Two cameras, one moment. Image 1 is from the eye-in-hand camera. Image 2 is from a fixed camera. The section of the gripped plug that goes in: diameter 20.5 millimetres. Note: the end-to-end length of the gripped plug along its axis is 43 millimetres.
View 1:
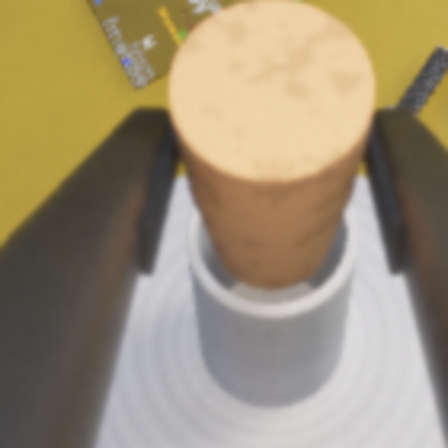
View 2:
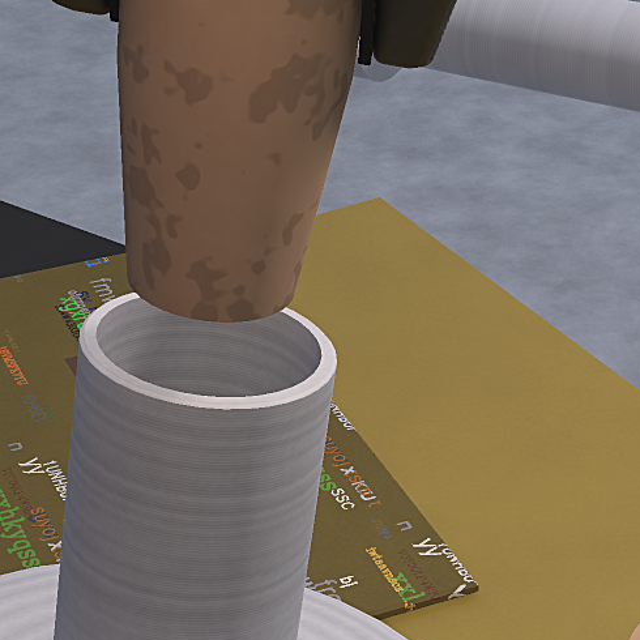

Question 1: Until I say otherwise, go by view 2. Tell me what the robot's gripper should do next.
Shift the gripped plug 0.0040 m further from the camera. Then guide it straight in.
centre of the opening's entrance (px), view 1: (272, 232)
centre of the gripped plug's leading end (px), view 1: (271, 235)
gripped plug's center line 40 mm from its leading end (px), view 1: (271, 100)
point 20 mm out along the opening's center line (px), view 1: (272, 170)
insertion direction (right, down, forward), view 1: [-0.02, 0.53, 0.85]
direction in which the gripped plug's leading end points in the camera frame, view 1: [-0.02, 0.51, 0.86]
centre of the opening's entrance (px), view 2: (210, 342)
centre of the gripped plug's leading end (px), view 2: (211, 281)
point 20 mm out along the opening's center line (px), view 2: (232, 149)
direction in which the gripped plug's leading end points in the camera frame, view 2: [-0.18, 0.86, 0.48]
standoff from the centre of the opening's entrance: 0.0084 m
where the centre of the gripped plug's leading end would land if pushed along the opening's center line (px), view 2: (202, 361)
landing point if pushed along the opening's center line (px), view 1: (271, 259)
